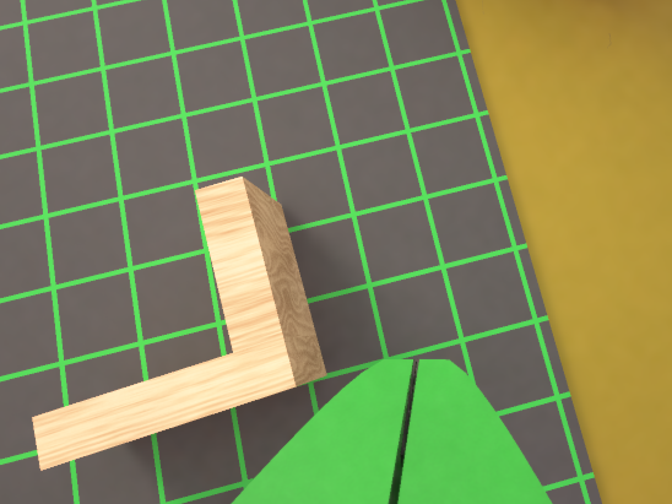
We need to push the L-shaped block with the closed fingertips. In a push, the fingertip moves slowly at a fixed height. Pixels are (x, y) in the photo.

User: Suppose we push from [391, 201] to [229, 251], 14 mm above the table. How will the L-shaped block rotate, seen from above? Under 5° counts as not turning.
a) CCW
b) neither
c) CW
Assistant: a
